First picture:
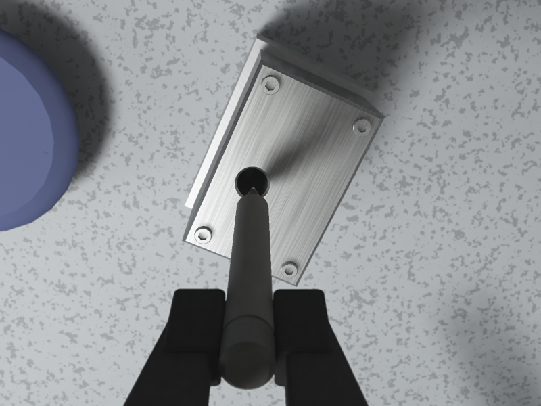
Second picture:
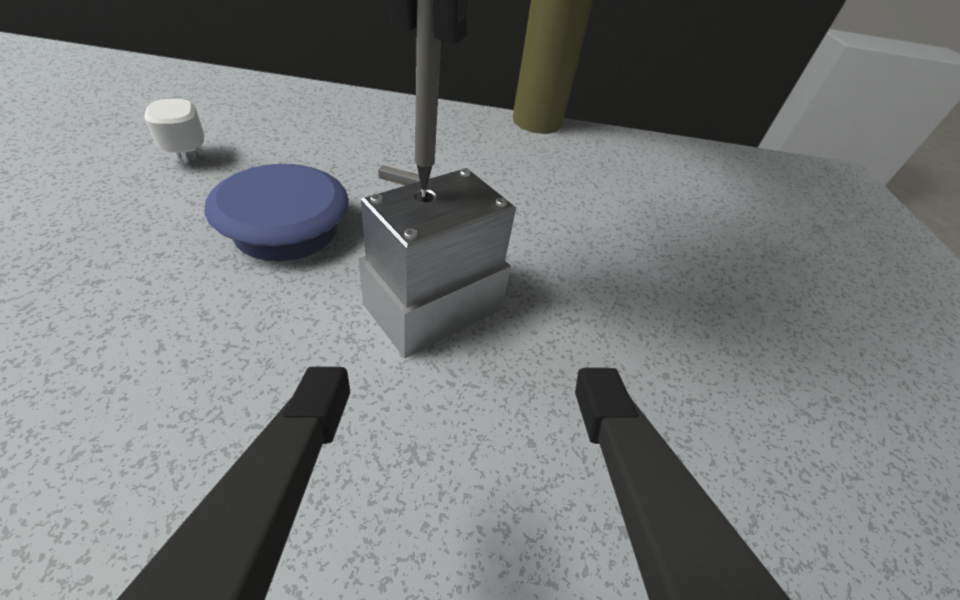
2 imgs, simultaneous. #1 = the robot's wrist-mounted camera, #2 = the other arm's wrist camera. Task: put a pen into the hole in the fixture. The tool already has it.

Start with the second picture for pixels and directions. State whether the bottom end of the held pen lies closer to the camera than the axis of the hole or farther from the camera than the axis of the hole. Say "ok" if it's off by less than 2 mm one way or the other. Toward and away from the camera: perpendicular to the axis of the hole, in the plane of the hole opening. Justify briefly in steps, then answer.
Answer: The second picture: leading end at [423, 196], hole at [424, 195]
The first picture: leading end at [253, 188], hole at [252, 183]
Let g be the gap along the axis, d the offset away from the second picture's camera, and s the offset to the right in the second picture
s ≈ -0.6 mm
In the second picture it looks -0.4 mm out along the axis: 0.83 g + 0.55 d = -0.4
In the first picture it looks 1.5 mm out along the axis: 0.3 g - 0.79 d - 0.54 s = 1.5
Solving: g = 0.4 mm, d = -1.3 mm
Answer: ok
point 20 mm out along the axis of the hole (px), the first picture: [251, 205]
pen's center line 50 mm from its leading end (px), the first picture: [250, 254]
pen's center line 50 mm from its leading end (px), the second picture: [427, 92]
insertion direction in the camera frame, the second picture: [-0.12, 0.69, 0.72]
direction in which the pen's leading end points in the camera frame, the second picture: [-0.12, 0.69, 0.72]
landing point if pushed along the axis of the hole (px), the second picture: [423, 197]
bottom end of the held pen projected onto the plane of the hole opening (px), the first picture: [253, 188]
